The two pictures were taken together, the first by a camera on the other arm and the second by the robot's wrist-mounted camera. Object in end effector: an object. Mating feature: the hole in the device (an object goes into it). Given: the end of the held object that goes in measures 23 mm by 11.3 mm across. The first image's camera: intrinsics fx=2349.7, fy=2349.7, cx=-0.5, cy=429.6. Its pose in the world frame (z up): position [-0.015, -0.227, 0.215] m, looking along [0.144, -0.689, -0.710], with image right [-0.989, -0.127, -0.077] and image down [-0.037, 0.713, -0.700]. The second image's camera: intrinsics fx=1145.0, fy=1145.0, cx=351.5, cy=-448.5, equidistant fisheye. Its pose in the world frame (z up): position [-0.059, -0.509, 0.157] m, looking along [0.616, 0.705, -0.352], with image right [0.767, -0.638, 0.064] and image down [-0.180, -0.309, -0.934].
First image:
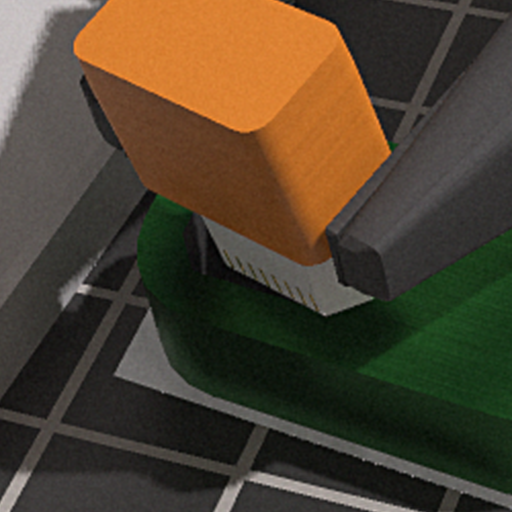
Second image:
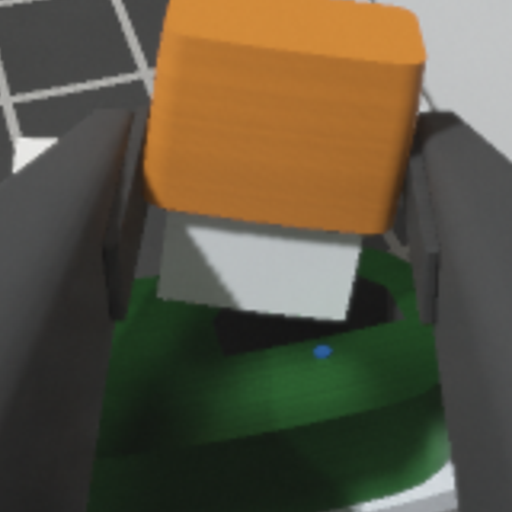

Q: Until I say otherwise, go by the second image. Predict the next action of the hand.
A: Tilt the object's back end 11 degrees to the left and 3 degrees nearer to the camera, pivoting on its tip. Turn it 15 degrees anticlockwise, as seen from its back end. Shift the object 6.3 mm to the right and 0.8 mm nearer to the camera. Then guide it straight in.
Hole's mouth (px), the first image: [271, 251]
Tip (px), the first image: [305, 257]
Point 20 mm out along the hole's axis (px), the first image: [251, 156]
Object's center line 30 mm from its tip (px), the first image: [229, 98]
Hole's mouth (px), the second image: [303, 310]
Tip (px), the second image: [251, 285]
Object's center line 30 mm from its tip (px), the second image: [284, 92]
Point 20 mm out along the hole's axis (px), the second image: [296, 194]
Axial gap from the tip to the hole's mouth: 4.5 mm
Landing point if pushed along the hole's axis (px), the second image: [254, 309]
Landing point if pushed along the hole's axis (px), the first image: [309, 278]
